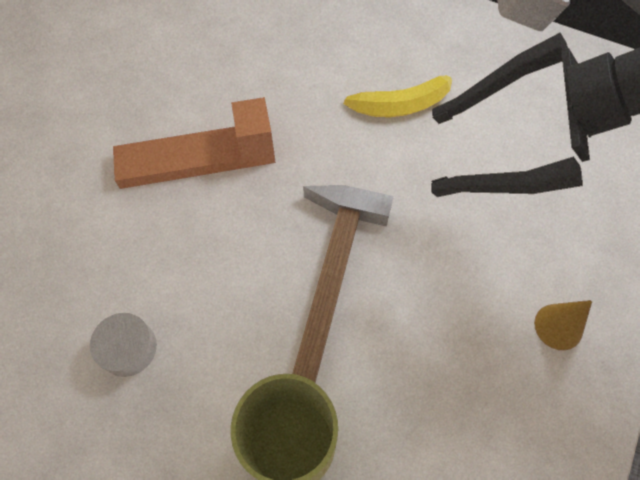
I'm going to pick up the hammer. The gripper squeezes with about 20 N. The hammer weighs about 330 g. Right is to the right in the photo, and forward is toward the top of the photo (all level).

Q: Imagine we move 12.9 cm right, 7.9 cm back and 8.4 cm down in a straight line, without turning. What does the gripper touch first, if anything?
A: The plastic cone
